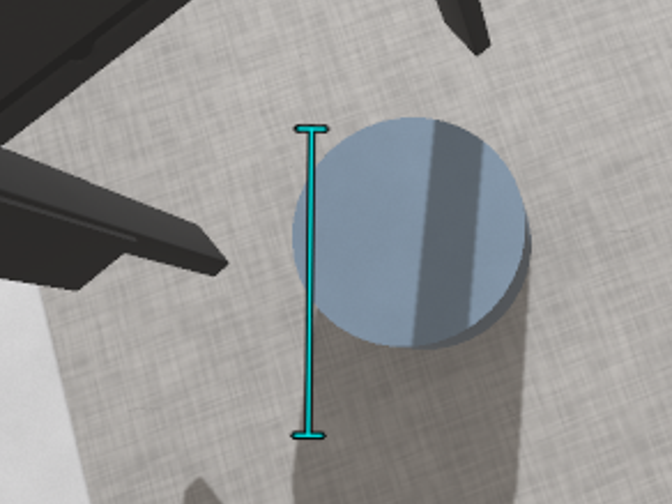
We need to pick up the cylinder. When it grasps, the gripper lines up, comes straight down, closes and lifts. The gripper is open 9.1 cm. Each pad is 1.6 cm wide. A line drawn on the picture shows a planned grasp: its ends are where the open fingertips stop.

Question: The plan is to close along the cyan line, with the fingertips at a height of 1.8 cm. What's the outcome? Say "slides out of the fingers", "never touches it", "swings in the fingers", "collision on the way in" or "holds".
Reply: slides out of the fingers
